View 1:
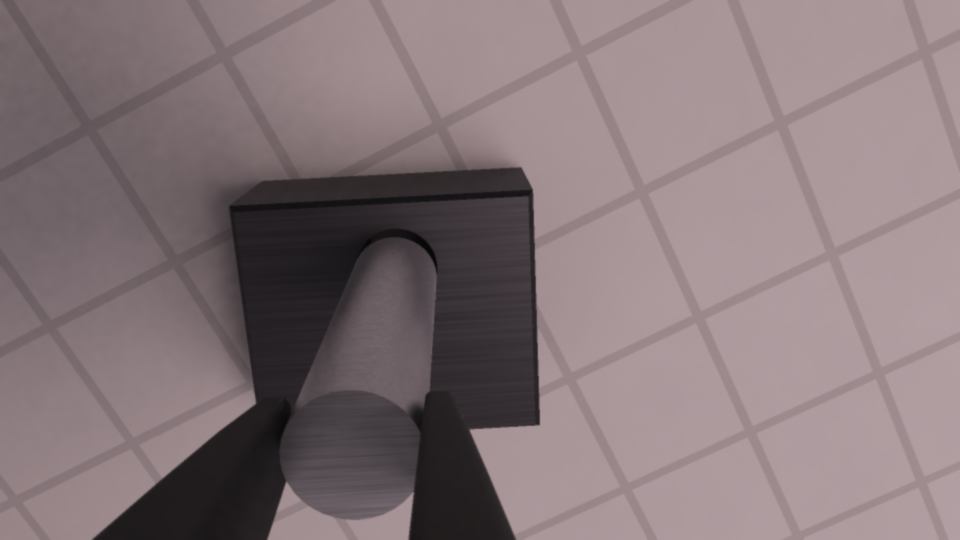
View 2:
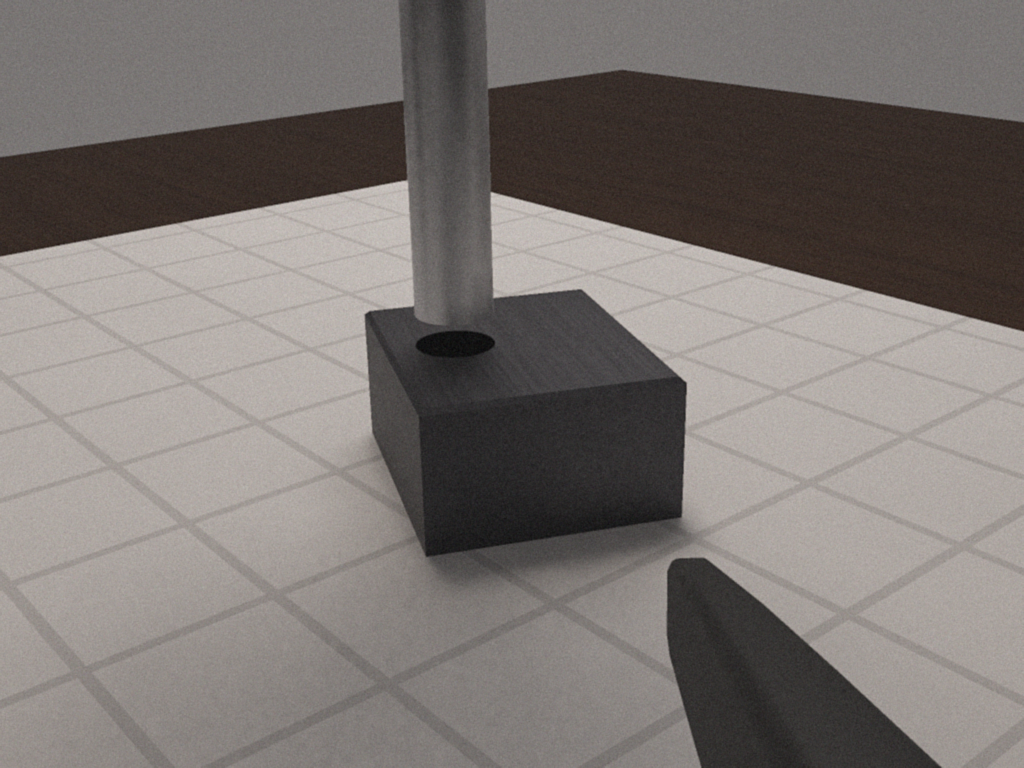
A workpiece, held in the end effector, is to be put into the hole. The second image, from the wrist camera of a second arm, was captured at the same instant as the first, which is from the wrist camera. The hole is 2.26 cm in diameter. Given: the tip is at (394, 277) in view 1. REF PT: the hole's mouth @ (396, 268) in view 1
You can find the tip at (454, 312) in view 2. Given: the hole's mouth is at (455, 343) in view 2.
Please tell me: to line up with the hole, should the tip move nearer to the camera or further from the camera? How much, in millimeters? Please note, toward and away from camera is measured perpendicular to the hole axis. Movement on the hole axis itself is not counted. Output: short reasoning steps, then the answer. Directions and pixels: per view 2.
View 2: tip at (454, 312), hole at (455, 343)
View 1: tip at (394, 277), hole at (396, 268)
Let g be the gap along the axis, d the offset away from view 2's camera, and s the offset to the right in view 2
s ≈ 0.0 mm
In view 2 it looks 8.7 mm out along the axis: 0.94 g + 0.34 d = 8.7
In view 1 it looks 0.1 mm across the axis (right is positive): 1.0 d + 0.09 s = 0.1
Solving: g = 9.2 mm, d = 0.1 mm
Final answer: 0.1 mm nearer

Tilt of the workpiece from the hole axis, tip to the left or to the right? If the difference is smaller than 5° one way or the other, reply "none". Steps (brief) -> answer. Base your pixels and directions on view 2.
Tip at (454, 312)
50 mm back along its center line: (447, 133)
If it were straight, that would be at (447, 133)
The difference has a component of 0.2 px to the left
At about 3.78 px/mm, that's 0.2 / 3.78 = 0.1 mm
Its rear end leans asin(0.1 / 50) = 0° that way
Final answer: none

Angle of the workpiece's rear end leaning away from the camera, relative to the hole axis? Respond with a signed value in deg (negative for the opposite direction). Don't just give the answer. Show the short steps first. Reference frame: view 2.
If it were straight, the workpiece would be seen about 72° from end-on
It's seen about 72° from end-on
Its rear end leans 72 - 72 = 0°
Final answer: 0
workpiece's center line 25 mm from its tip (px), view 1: (387, 307)
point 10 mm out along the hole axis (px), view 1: (394, 278)
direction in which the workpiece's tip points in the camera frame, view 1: [-0.03, -0.28, 0.96]
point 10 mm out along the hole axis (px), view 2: (454, 310)
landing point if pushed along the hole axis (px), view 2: (455, 343)
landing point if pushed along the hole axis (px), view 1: (397, 268)
